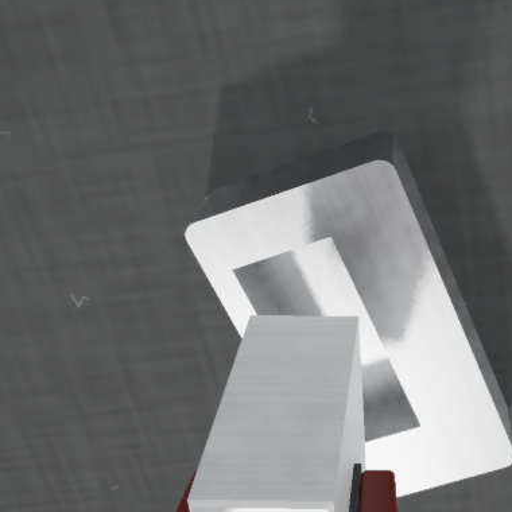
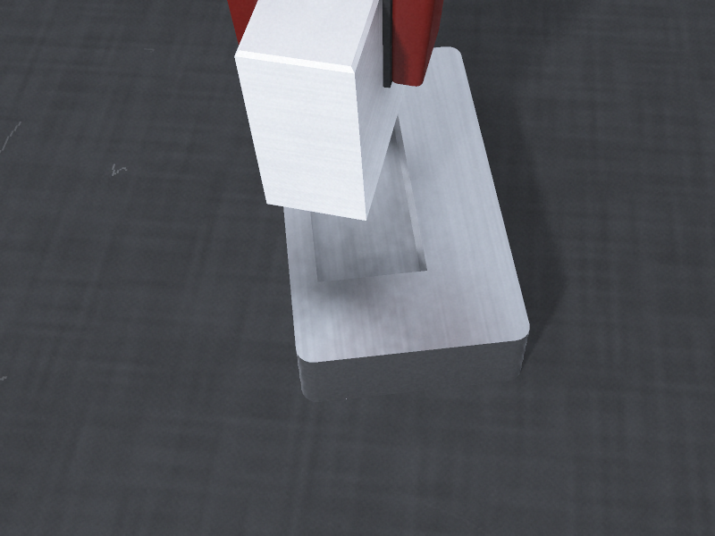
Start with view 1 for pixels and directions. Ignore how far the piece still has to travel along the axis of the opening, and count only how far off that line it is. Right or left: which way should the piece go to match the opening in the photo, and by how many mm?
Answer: Right, 1 mm
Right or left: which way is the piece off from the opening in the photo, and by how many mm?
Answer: Left, 1 mm
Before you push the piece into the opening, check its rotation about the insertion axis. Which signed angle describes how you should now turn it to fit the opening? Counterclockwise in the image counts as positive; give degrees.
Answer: +20°
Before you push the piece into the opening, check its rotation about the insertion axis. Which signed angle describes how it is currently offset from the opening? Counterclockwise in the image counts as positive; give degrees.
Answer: -20°
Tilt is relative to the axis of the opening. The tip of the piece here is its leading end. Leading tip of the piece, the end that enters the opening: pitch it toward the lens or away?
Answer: Away
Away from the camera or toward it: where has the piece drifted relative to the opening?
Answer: Away from it
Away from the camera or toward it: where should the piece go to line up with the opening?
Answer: Toward it
